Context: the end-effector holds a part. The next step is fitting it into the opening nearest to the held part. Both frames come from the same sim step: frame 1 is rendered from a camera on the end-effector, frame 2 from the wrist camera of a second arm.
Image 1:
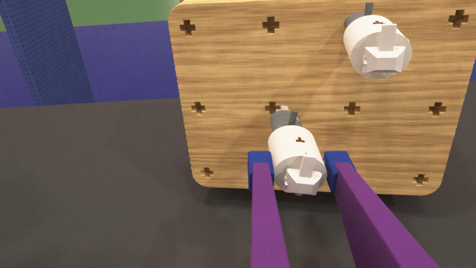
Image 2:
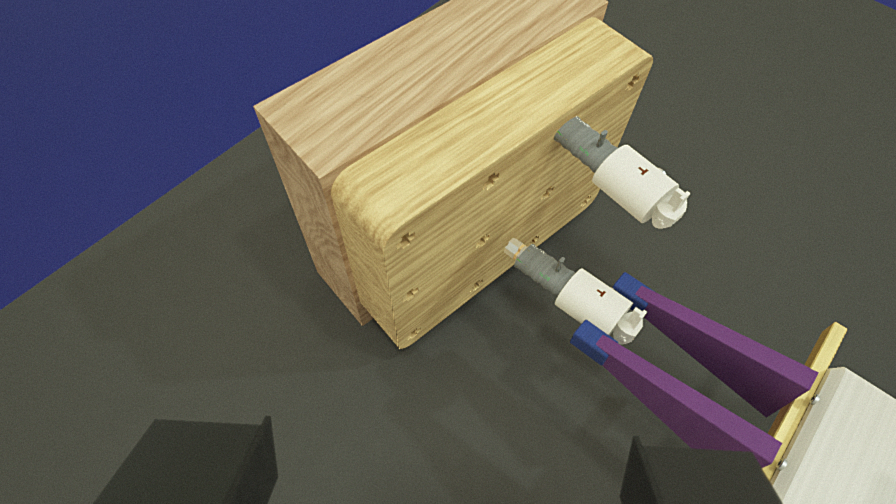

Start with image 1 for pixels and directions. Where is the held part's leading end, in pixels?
(283, 112)
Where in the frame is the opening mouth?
(272, 108)
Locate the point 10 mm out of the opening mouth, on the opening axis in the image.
(271, 116)
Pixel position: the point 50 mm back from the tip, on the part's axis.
(295, 158)
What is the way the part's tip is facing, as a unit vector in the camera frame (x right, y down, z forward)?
[0.00, -0.48, 0.88]
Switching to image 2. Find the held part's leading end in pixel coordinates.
(509, 245)
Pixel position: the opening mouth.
(482, 241)
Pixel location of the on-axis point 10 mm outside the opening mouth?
(496, 254)
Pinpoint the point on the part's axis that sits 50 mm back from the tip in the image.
(594, 304)
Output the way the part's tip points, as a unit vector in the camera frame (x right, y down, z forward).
[-0.76, -0.56, 0.34]
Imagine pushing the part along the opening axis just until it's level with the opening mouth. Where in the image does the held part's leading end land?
(493, 229)
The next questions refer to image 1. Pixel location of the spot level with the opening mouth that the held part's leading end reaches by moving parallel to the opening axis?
(283, 103)
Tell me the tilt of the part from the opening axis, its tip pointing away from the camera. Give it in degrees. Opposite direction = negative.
3
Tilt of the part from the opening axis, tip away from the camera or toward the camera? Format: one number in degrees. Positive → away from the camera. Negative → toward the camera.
3
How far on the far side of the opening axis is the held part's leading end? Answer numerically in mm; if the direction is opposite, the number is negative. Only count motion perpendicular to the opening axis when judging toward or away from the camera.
-4.2
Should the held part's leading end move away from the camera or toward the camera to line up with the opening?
away
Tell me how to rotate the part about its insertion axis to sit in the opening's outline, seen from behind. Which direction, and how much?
Counterclockwise, 11 degrees
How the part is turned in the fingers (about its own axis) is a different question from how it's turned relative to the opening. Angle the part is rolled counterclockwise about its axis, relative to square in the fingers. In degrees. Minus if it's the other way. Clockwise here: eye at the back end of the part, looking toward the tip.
-7
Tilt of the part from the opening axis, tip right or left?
left
